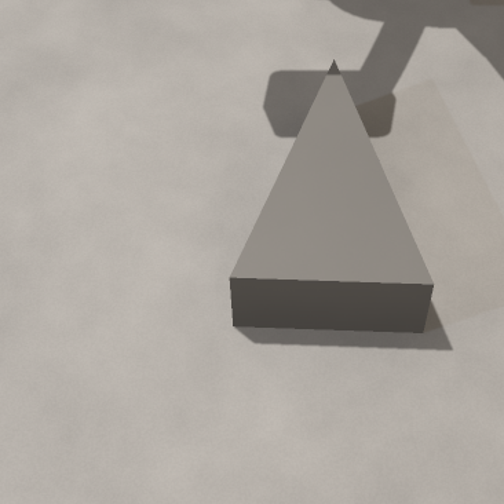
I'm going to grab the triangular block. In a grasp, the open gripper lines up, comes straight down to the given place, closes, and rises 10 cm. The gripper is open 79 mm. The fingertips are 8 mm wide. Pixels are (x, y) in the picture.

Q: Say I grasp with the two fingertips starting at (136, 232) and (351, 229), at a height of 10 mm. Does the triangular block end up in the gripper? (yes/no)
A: no
